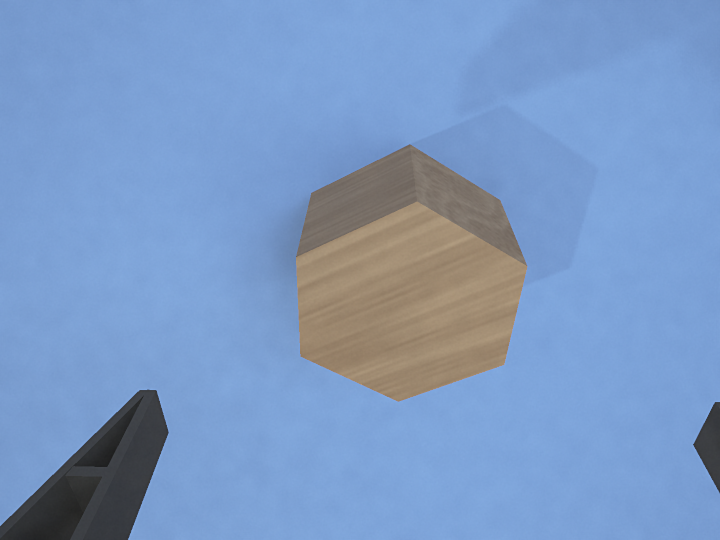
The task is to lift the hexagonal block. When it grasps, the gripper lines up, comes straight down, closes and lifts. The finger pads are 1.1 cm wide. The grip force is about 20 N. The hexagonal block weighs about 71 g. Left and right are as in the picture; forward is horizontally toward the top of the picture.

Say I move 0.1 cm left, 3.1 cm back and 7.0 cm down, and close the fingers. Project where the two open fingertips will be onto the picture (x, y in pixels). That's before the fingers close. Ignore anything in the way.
(253, 308) and (553, 313)

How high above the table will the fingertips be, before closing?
2.3 cm

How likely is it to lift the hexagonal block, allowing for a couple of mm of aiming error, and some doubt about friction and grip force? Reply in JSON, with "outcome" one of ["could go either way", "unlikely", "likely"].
{"outcome": "likely"}
